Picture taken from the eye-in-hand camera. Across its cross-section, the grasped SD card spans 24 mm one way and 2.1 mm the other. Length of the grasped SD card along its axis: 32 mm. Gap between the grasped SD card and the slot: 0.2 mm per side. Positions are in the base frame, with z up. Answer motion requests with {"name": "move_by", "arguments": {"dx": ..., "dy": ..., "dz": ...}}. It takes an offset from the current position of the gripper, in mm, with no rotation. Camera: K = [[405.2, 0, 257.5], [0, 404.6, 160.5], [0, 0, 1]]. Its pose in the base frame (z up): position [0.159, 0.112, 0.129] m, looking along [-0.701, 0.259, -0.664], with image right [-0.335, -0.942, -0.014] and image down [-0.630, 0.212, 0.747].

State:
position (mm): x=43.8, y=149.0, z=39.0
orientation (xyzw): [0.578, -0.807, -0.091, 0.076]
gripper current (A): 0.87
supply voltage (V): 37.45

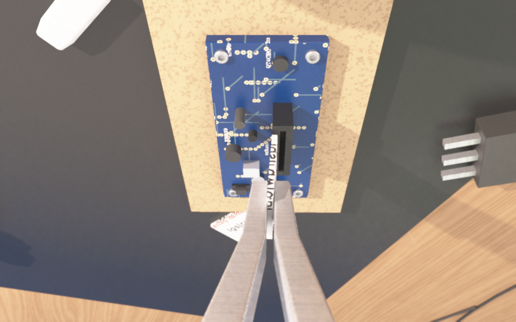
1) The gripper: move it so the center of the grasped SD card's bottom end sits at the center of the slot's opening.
{"name": "move_by", "arguments": {"dx": -0.6, "dy": -3.2, "dz": -2.1}}
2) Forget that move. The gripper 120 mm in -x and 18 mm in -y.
{"name": "move_by", "arguments": {"dx": -120.0, "dy": -18.0, "dz": 0.0}}
